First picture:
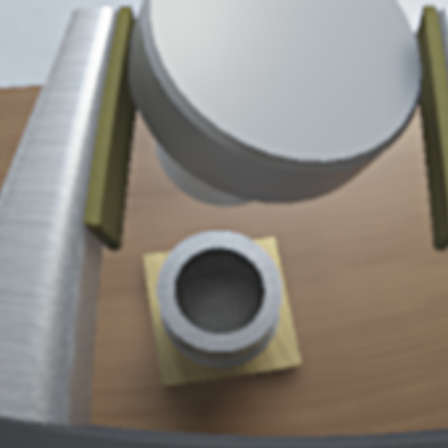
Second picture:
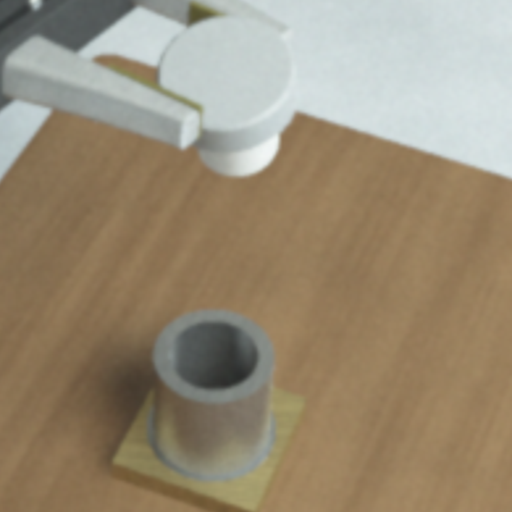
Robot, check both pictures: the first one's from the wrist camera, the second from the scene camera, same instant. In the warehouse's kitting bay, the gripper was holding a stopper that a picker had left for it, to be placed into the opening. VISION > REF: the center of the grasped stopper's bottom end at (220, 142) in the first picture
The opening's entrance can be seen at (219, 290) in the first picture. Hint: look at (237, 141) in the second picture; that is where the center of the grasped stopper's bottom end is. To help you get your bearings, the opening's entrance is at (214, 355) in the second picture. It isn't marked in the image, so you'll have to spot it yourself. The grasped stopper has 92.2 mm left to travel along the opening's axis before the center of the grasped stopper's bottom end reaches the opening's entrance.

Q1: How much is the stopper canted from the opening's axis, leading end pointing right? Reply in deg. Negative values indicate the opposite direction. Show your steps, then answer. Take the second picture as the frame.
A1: Leading end at (237, 141)
30 mm back along its center line: (226, 78)
If it were straight, that would be at (241, 59)
The difference has a component of 13.5 px left
At about 3.75 px/mm, that's 13.5 / 3.75 = 3.6 mm
Its rear end leans asin(3.6 / 30) = 7° that way, so its leading end points right
Answer: 7

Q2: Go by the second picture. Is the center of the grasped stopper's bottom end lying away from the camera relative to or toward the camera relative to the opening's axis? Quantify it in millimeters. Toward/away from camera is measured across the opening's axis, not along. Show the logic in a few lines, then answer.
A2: Leading end at (237, 141), opening at (214, 355)
Gap along the axis ≈ 92.2 mm
Pushed straight in, it lands at (227, 363)
Its miss has a component of 7.7 px toward the camera
Scale that way ≈ 2.55 px/mm
Offset = 7.7 / 2.55 = 3.0 mm
Answer: 3.0 mm toward

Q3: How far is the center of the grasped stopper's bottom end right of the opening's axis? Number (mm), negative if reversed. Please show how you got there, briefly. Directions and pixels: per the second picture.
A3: Leading end at (237, 141), opening at (214, 355)
Gap along the axis ≈ 92.2 mm
Pushed straight in, it lands at (227, 363)
Its miss has a component of 14.0 px right
Scale that way ≈ 3.28 px/mm
Offset = 14.0 / 3.28 = 4.3 mm
Answer: 4.3

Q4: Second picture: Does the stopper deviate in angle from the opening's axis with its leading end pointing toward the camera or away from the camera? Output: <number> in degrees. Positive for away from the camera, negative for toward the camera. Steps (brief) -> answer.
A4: If it were straight, the stopper would be seen about 47° from end-on
It's seen about 34° from end-on
Its rear end leans 47 - 34 = 13° toward the camera, so its leading end points away from the camera
Answer: 13
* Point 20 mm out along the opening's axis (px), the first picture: (219, 274)
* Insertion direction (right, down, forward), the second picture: [-0.02, 0.80, 0.60]
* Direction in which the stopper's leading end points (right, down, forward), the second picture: [0.11, 0.64, 0.76]
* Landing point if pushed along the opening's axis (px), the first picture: (221, 273)

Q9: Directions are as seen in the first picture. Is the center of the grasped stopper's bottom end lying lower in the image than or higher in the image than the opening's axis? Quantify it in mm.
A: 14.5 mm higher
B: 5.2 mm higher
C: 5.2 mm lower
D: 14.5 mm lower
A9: B

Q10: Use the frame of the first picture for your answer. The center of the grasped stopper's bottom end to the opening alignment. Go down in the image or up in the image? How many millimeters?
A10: 5.2 mm down
